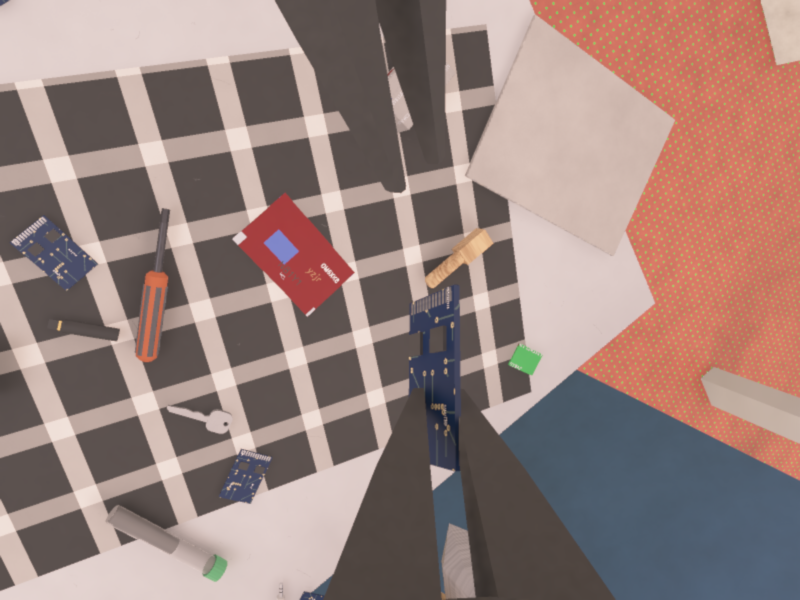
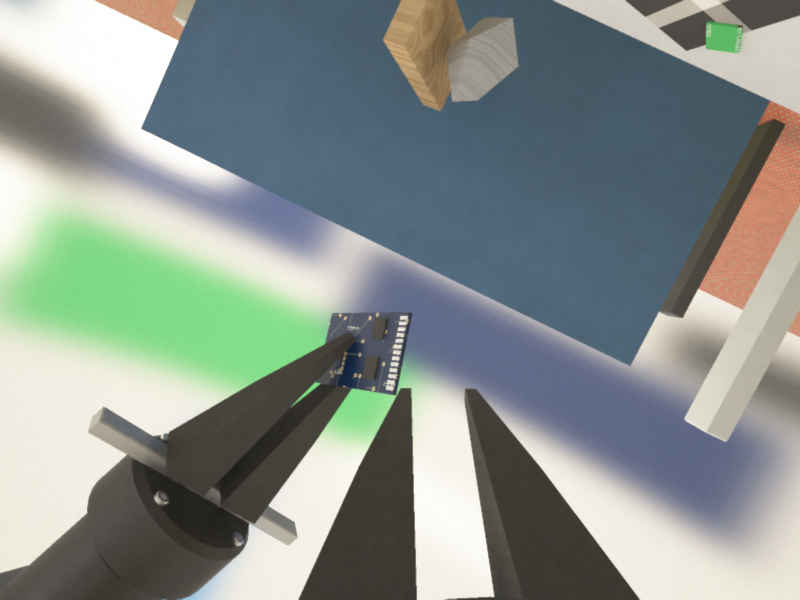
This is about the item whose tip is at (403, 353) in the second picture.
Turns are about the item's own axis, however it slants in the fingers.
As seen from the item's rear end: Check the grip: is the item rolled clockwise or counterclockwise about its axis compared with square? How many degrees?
Clockwise, 23°
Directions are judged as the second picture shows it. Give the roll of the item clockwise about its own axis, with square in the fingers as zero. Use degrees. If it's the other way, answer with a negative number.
-23
